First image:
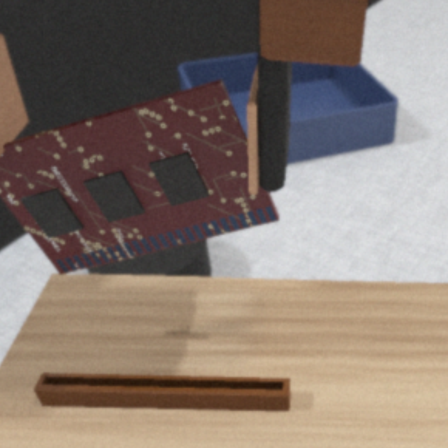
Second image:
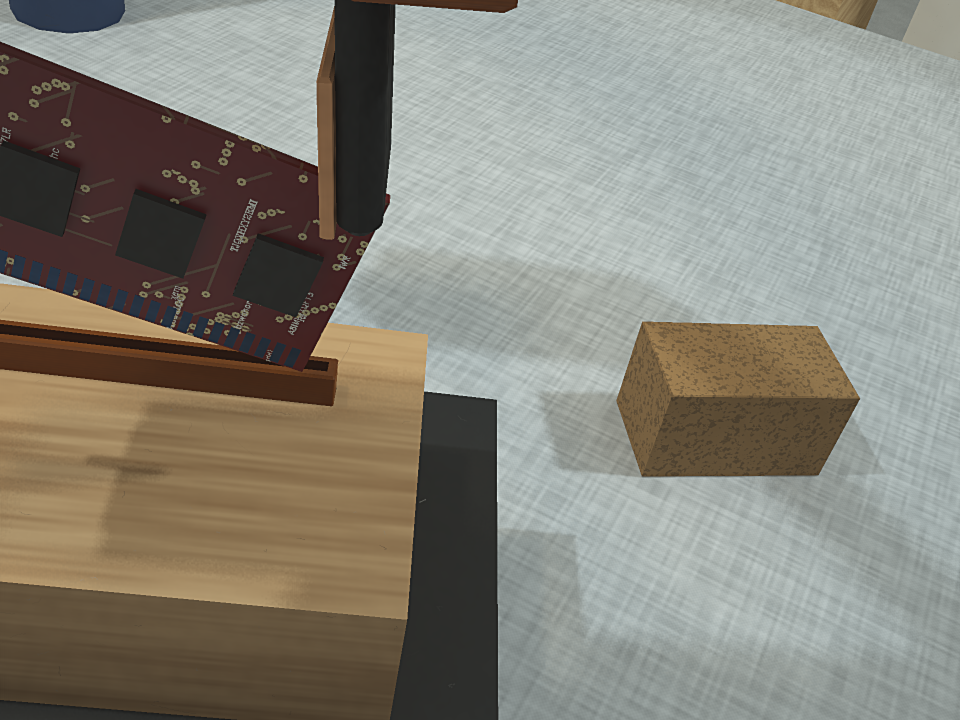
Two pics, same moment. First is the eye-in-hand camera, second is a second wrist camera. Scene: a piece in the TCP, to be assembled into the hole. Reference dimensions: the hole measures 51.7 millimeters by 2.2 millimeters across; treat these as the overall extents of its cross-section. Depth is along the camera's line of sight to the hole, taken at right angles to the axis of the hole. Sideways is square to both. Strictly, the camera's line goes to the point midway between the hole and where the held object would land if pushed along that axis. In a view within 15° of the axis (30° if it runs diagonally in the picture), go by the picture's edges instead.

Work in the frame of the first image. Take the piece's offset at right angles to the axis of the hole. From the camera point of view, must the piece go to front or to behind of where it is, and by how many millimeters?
To front, 16.7 mm
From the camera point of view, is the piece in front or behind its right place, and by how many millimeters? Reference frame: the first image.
Behind, 16.7 mm
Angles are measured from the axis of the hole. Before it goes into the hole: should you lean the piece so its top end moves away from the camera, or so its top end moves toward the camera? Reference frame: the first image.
toward
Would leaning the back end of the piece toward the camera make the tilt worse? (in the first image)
No
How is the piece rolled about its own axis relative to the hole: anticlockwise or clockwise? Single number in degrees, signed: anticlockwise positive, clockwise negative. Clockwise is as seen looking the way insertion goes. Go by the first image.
1.2
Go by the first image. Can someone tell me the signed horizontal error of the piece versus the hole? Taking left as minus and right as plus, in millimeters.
+7.7 mm
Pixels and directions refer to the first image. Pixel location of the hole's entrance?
(163,383)
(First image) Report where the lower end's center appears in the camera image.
(167,247)
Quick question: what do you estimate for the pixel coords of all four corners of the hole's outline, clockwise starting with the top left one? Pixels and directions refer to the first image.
(45,376), (283,381), (282,390), (41,384)
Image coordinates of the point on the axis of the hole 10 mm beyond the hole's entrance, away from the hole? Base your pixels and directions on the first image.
(154,353)
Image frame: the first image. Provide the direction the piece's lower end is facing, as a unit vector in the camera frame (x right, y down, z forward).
[0.28, 0.76, 0.59]
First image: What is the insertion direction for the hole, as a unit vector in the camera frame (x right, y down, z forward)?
[-0.02, 0.75, 0.66]
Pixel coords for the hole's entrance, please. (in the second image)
(157,346)
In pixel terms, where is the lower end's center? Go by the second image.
(105,304)
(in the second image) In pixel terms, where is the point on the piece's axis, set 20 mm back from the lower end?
(142,183)
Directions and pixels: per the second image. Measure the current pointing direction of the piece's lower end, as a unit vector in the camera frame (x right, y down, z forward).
[-0.44, 0.64, 0.64]
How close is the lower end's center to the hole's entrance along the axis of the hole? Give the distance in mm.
22.9 mm
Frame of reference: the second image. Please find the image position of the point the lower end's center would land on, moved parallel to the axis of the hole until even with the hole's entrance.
(120,433)
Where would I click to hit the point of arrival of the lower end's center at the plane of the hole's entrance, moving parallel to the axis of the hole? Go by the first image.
(183,320)
